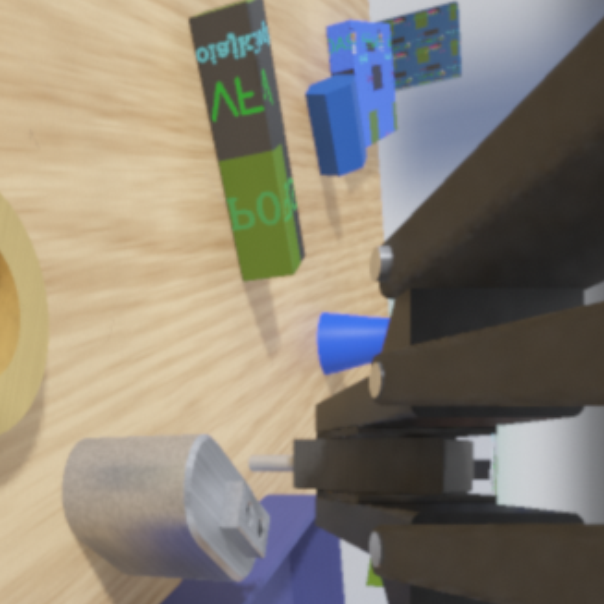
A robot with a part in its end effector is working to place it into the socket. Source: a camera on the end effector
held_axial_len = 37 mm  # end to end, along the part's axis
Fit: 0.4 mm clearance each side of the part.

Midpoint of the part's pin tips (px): x=262, y=463
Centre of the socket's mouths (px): x=255, y=521
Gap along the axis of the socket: 2.8 mm
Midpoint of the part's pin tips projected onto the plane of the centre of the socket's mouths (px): x=248, y=463
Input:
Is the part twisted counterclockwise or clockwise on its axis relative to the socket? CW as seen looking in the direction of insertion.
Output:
Counterclockwise
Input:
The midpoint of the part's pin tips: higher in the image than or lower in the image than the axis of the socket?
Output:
Higher
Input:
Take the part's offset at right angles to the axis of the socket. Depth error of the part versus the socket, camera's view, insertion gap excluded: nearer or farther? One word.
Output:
nearer
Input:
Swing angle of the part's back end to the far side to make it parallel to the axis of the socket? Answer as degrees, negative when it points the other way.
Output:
10
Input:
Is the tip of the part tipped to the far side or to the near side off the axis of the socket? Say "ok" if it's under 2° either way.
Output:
Far side
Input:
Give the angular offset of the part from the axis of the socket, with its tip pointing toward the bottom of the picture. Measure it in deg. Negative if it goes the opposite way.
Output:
-2
